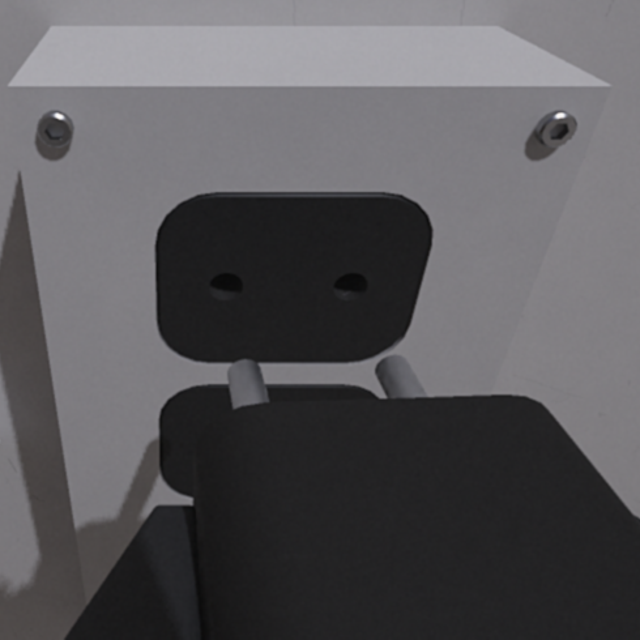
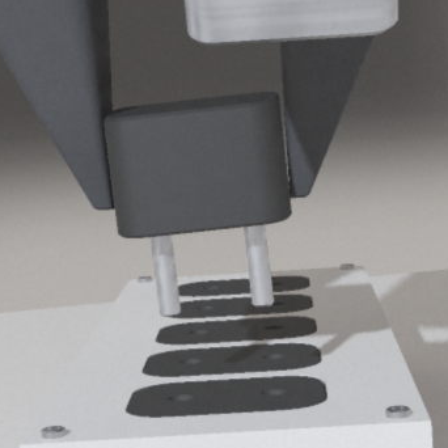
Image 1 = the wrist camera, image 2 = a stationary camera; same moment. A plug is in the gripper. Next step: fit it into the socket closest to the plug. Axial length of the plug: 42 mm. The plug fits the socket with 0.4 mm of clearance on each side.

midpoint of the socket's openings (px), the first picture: [288, 286]
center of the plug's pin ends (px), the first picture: [317, 367]
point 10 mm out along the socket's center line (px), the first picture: [299, 329]
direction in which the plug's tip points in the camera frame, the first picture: [-0.05, -0.49, 0.87]
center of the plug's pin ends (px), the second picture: [216, 310]
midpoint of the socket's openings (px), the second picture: [227, 395]
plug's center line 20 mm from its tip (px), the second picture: [205, 213]
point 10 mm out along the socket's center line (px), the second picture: [224, 346]
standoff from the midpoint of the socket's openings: 18 mm
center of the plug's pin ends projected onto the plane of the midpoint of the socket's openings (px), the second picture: [222, 395]
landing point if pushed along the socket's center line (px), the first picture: [294, 286]

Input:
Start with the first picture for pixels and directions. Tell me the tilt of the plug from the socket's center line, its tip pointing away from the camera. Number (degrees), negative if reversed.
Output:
2.5

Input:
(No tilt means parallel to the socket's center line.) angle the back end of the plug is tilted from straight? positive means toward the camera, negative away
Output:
+2.5°

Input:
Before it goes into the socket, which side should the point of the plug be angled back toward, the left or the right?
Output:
It should be angled back toward the right.

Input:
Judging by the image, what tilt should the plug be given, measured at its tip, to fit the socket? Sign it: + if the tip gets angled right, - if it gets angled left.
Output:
3.6°

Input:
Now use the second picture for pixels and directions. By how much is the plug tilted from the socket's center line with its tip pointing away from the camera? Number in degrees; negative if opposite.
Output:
3.3
